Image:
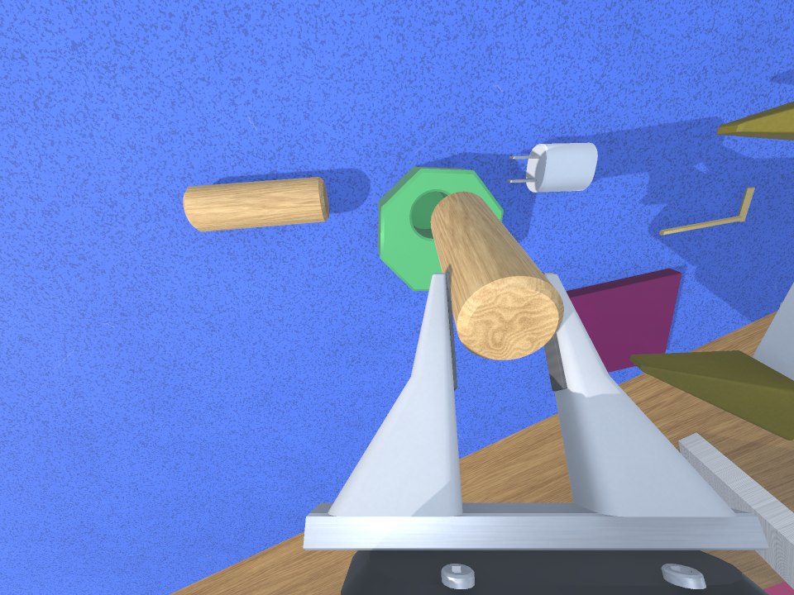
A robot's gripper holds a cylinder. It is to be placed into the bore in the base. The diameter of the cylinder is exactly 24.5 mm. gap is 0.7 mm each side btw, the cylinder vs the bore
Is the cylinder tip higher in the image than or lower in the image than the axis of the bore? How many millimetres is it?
higher, 6 mm
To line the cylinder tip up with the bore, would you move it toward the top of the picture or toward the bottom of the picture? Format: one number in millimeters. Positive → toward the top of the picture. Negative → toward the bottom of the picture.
-6
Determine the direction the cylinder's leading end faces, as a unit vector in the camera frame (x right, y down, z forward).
[0.00, -0.54, 0.84]
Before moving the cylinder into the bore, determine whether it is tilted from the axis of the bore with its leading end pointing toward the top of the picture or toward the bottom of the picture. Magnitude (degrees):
up, 8°
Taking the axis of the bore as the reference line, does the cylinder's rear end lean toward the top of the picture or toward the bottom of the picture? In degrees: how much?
down, 8°
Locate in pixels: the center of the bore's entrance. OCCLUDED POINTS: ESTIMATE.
(434, 216)
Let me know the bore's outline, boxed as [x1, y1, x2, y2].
[411, 191, 457, 239]
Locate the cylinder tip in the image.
(459, 219)
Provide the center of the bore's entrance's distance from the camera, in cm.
18.3 cm
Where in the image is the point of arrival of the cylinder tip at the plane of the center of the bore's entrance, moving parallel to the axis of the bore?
(436, 204)
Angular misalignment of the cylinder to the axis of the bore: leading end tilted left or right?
right
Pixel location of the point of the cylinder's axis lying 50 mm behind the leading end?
(488, 278)
